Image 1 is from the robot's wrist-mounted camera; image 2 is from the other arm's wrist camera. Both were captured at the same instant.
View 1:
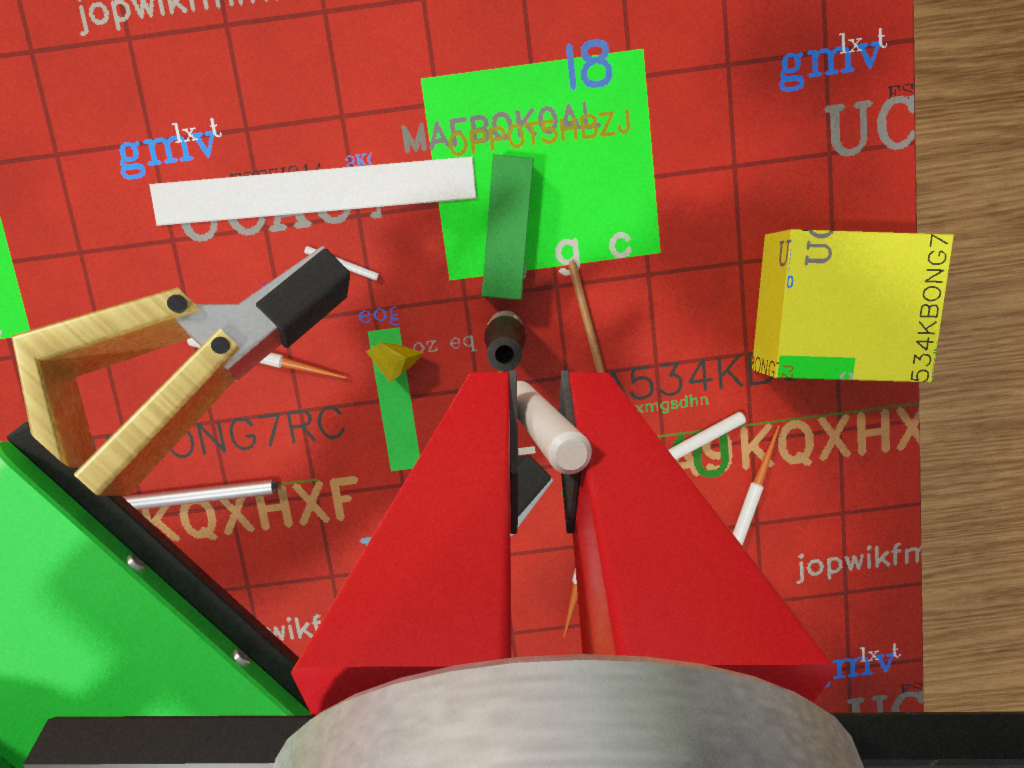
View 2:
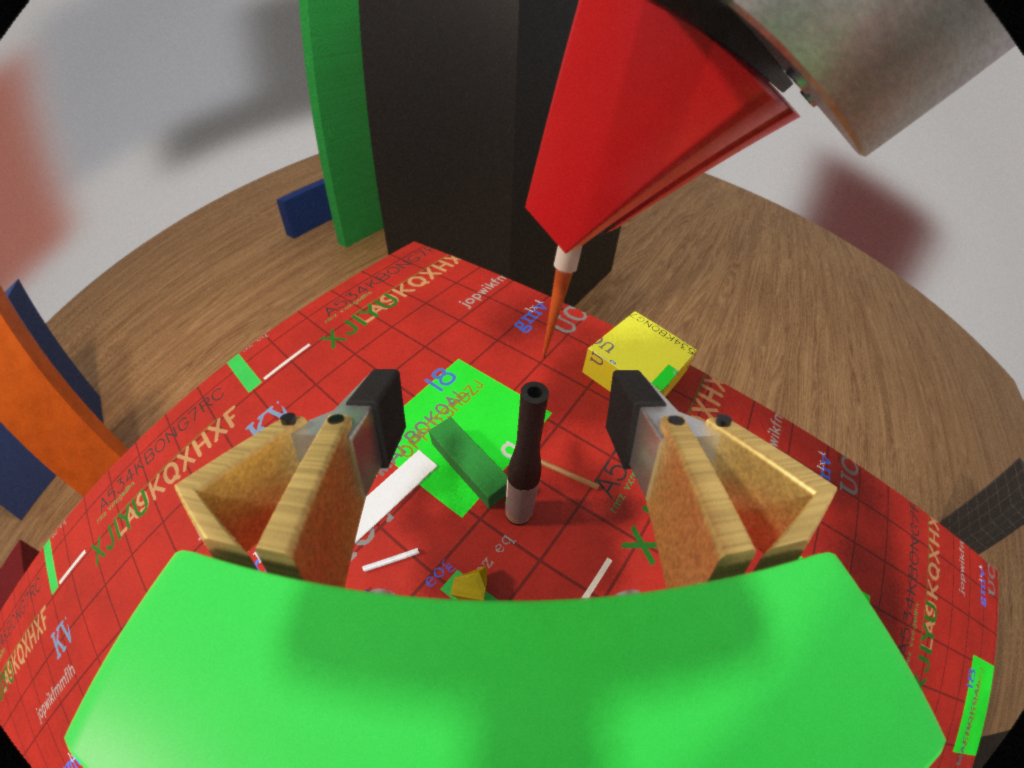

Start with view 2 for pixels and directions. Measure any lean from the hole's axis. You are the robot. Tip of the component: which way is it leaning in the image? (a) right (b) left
b
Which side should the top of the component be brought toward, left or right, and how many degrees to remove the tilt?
Left, 5°
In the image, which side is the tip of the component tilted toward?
Left
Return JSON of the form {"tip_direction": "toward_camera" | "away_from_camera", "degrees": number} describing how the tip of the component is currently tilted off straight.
{"tip_direction": "toward_camera", "degrees": 6}
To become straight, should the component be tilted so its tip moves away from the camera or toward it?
It should be tilted so its tip moves away from the camera.
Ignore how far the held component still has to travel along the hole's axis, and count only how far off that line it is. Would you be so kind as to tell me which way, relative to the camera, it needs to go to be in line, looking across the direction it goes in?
Away from the camera
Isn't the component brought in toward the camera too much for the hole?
Yes
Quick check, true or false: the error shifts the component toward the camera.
True
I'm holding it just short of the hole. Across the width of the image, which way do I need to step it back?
To the left.
